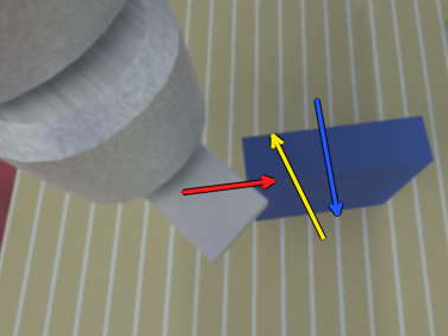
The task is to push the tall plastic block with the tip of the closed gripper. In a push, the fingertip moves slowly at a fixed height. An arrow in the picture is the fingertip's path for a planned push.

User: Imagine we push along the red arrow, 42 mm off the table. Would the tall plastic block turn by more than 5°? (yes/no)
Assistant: no

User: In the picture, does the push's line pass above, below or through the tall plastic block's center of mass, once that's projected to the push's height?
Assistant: Through it

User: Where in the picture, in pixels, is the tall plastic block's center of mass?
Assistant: [325, 177]
